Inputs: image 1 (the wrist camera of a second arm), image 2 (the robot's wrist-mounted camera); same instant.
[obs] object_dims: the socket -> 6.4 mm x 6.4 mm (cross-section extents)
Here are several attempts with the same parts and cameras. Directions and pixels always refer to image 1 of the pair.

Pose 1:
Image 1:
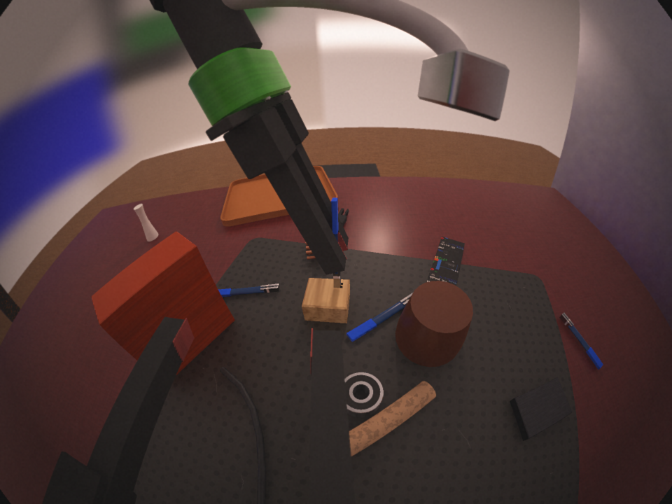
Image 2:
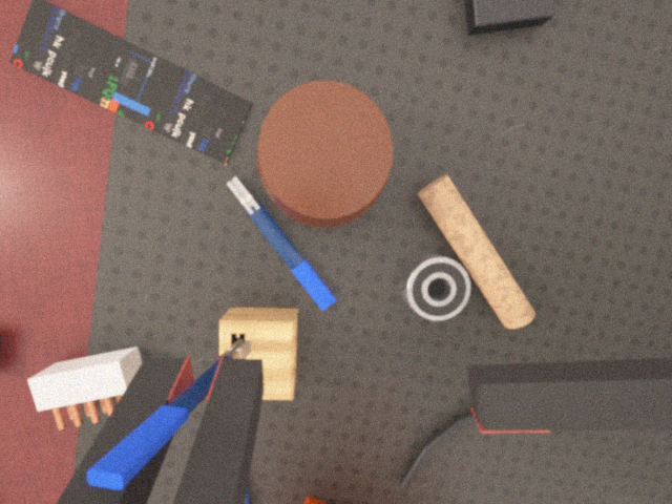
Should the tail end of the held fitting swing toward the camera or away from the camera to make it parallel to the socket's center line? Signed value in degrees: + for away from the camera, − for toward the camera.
-11.5
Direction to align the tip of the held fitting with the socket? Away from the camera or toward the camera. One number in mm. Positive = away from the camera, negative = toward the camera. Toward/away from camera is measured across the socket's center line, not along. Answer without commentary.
3.5
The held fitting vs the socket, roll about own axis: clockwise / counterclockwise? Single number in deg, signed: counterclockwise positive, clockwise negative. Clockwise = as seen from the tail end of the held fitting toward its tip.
0.0
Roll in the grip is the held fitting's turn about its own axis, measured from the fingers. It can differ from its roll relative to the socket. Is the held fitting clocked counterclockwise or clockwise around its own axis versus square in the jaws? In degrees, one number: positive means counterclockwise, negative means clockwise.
0.0
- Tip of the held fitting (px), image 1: (337, 286)

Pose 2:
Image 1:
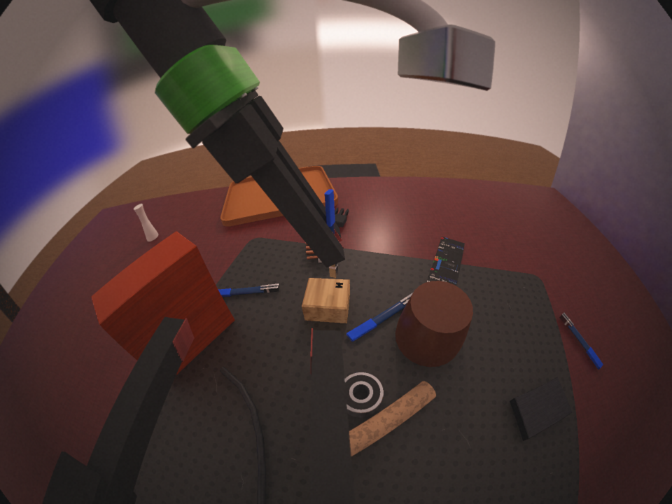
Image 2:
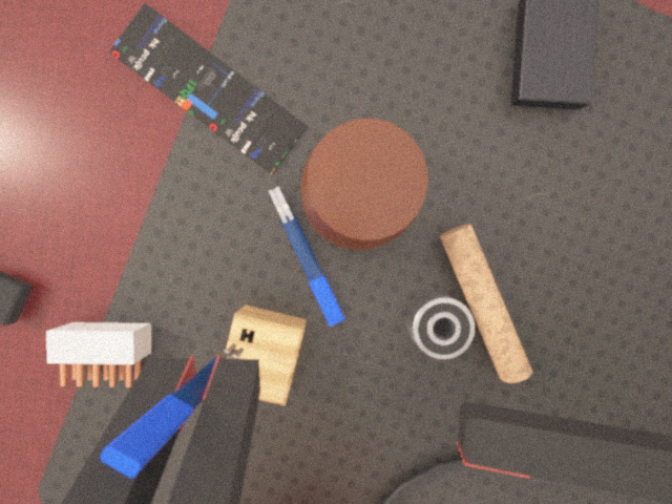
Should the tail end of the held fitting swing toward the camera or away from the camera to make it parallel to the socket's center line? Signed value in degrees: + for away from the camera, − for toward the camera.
-3.5
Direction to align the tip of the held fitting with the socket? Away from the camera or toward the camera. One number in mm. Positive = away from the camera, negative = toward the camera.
-2.0
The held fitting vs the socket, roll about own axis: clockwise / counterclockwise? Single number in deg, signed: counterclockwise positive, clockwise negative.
-15.1
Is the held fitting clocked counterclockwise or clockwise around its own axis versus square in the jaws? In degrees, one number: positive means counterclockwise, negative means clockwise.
-27.1
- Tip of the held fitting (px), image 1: (334, 275)

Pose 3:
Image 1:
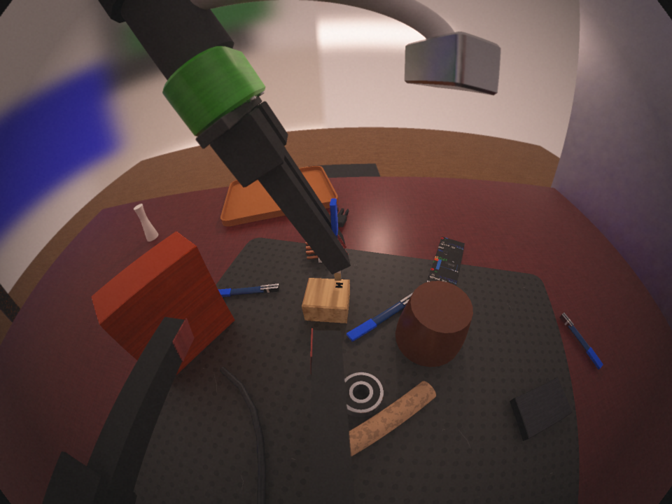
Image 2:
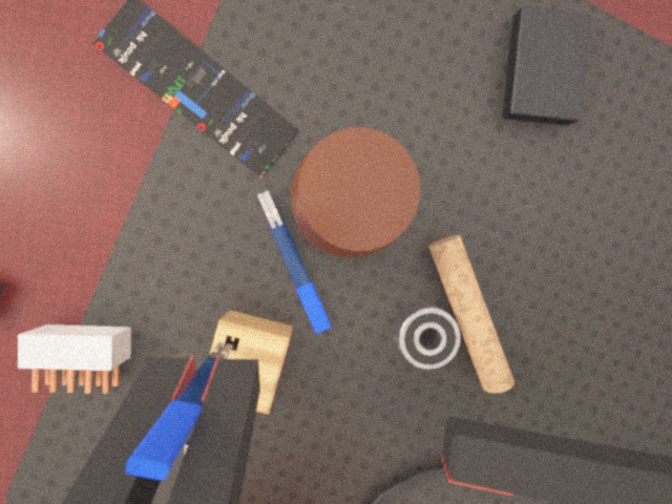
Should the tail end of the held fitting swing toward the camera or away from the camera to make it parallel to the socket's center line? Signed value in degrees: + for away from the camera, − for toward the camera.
2.5
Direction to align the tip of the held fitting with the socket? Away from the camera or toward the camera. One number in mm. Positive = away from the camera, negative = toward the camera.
-1.6
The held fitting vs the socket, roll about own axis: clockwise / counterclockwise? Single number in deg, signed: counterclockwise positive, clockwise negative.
0.2
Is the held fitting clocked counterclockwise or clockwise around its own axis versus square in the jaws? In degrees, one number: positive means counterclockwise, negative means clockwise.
-13.5
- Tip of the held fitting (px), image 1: (338, 278)

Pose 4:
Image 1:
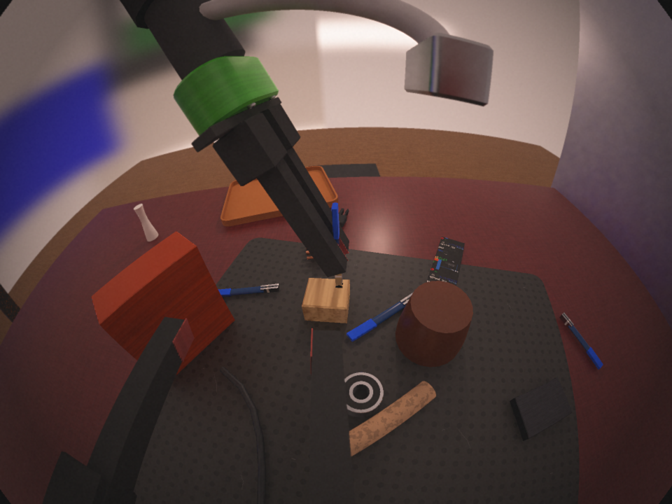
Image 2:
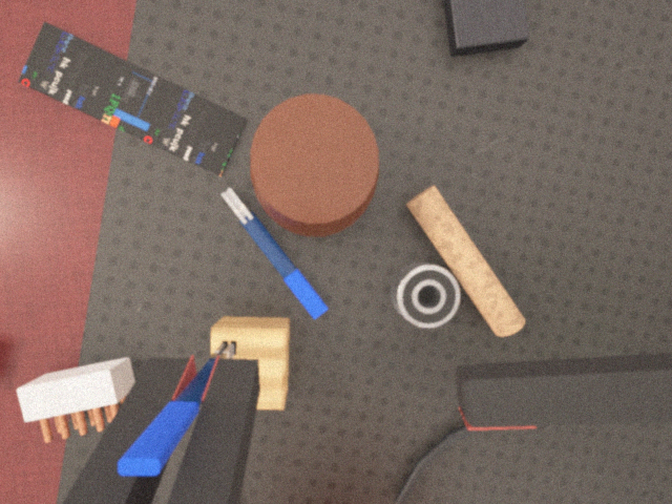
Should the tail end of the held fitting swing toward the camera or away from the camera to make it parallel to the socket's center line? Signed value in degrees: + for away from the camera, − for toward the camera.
0.0
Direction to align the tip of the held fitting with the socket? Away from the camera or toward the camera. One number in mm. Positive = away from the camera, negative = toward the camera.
0.0
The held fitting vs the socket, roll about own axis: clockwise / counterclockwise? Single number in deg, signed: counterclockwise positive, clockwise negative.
0.0
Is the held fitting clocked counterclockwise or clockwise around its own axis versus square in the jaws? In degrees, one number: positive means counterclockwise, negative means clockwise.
0.0
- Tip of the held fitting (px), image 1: (339, 283)
